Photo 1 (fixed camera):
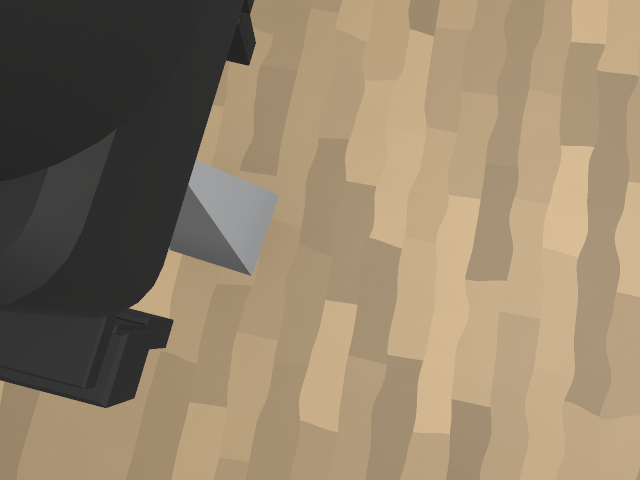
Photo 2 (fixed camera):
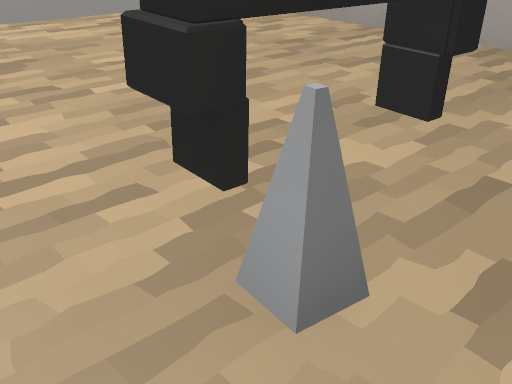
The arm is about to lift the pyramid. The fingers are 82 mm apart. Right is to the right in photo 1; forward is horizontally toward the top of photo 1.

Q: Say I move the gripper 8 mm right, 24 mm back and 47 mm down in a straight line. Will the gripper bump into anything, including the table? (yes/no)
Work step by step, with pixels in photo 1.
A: Path of the gripper's tip: [175, 178] to [226, 273]
Height above the table: 62 mm to 15 mm
After 30 mm, the body of the gripper hits the pyramid at [162, 168].
Answer: yes
